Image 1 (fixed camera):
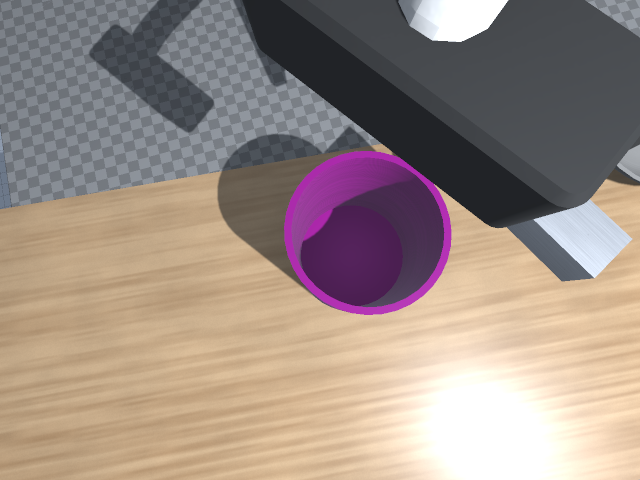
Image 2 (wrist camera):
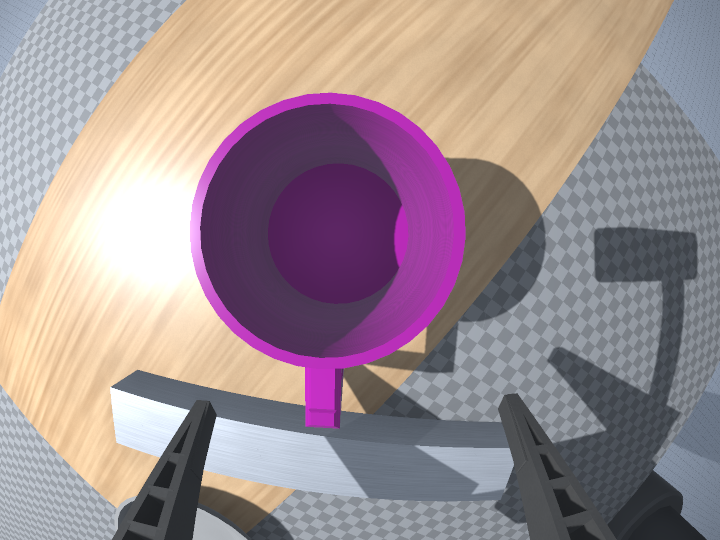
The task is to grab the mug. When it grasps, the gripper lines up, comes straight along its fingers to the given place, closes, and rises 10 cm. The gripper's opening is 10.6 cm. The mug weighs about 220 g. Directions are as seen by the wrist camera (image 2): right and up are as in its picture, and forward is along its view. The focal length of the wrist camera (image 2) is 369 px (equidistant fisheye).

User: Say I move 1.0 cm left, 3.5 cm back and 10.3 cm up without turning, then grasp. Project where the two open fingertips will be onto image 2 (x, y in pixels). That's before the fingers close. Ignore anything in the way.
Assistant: (144, 94) and (509, 79)

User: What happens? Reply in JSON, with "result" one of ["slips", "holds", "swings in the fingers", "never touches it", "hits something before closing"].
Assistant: {"result": "never touches it"}
